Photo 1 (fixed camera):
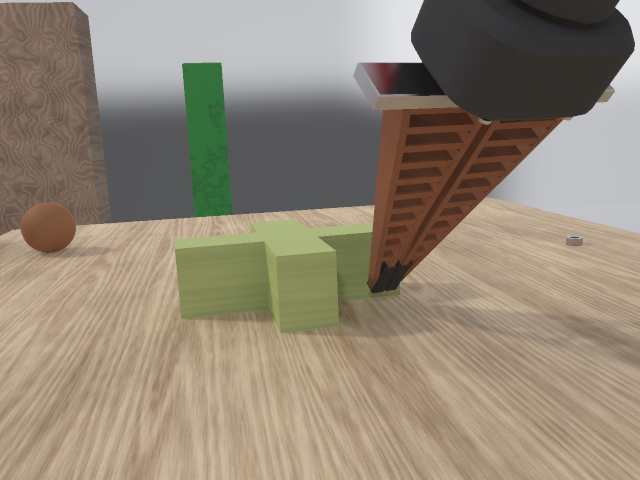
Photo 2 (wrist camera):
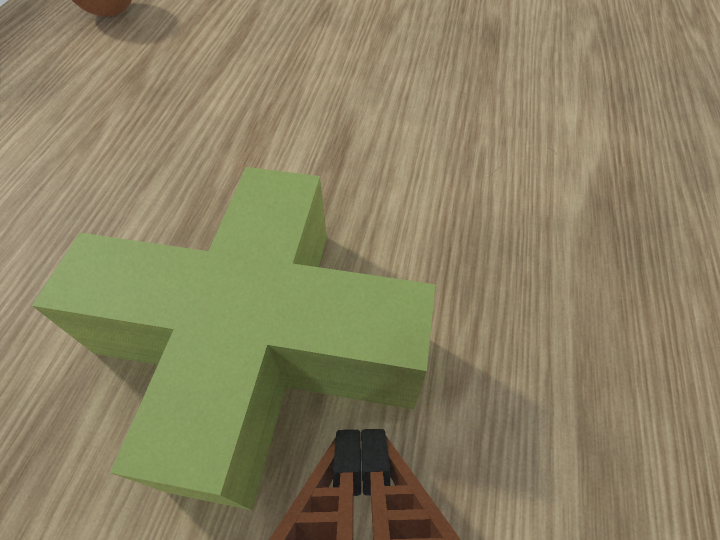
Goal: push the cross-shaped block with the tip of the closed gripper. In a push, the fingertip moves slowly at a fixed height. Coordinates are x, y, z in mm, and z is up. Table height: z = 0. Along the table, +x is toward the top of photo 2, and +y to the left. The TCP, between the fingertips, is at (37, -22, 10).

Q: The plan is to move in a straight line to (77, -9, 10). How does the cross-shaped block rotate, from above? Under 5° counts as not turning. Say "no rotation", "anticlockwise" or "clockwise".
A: anticlockwise
